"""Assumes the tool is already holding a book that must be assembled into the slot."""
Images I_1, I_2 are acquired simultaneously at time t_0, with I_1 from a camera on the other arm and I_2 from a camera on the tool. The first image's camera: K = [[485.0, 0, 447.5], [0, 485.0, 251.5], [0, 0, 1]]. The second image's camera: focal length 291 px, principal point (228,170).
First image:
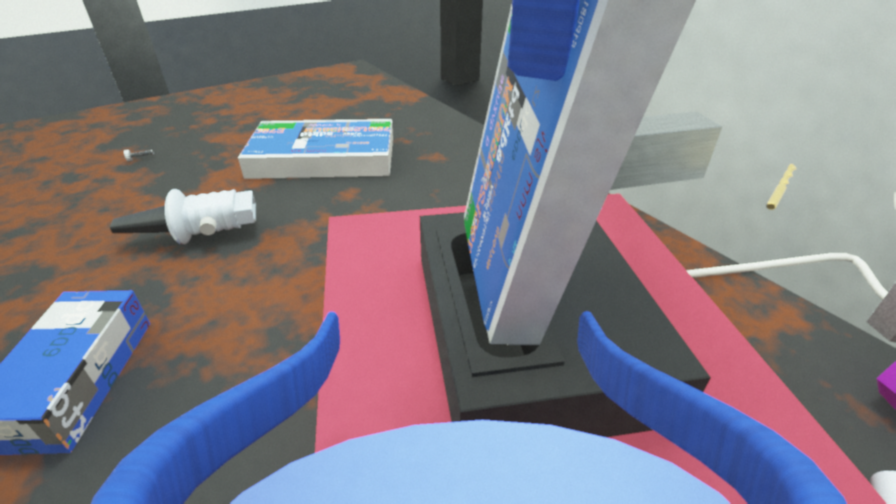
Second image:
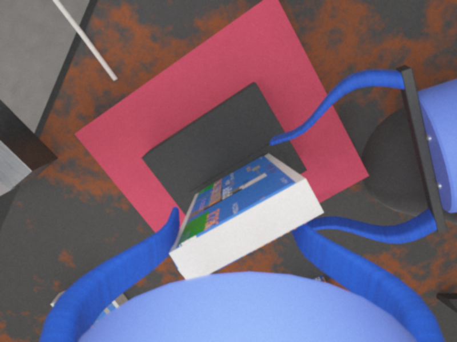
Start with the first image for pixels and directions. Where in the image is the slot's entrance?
(490,285)

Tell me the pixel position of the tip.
(496,271)

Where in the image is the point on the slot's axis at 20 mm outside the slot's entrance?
(493,245)

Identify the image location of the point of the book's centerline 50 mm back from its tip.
(529,165)

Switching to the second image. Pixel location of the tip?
(236,183)

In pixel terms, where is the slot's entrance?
(240,182)

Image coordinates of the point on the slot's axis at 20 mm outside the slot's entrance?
(241,191)

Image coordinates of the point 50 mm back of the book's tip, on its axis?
(238,198)

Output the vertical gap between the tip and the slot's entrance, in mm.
5 mm

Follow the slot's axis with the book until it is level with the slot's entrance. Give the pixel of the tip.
(236,181)

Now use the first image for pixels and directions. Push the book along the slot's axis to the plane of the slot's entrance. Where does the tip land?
(496,281)

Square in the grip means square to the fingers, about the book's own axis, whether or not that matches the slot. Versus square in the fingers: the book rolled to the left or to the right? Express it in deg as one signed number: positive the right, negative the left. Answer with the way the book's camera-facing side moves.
30

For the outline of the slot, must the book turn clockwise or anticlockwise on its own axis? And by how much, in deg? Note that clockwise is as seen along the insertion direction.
Anticlockwise, 3°

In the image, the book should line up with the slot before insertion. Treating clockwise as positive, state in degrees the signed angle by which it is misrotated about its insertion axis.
+3°

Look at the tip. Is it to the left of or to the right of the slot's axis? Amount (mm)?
Right, 2 mm

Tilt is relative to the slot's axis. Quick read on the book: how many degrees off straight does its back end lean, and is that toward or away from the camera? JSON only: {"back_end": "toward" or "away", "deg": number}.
{"back_end": "toward", "deg": 3}

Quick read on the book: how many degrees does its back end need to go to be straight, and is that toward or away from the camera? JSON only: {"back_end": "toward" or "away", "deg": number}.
{"back_end": "away", "deg": 3}

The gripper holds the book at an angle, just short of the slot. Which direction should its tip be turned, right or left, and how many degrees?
Right, 9 degrees

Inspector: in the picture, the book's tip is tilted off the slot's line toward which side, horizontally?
Left

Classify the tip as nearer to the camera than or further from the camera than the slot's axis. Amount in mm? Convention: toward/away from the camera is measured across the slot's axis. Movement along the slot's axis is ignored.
Further, 3 mm

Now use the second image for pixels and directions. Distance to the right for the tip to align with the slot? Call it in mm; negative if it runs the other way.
3

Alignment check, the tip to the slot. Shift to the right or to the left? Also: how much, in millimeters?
Right, 3 mm
